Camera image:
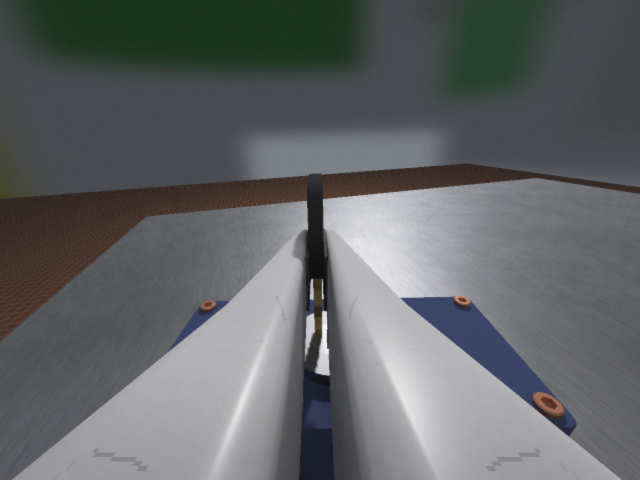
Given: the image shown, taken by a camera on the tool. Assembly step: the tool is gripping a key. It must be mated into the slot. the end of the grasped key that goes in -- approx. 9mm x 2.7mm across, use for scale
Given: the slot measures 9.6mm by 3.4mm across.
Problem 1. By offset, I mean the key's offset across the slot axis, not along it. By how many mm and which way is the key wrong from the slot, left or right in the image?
4.5 mm left
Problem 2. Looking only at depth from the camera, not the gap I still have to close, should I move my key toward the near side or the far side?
Toward the near side.
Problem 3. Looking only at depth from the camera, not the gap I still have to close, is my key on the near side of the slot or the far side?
It's on the far side.
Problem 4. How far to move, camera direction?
1.9 mm toward the camera.
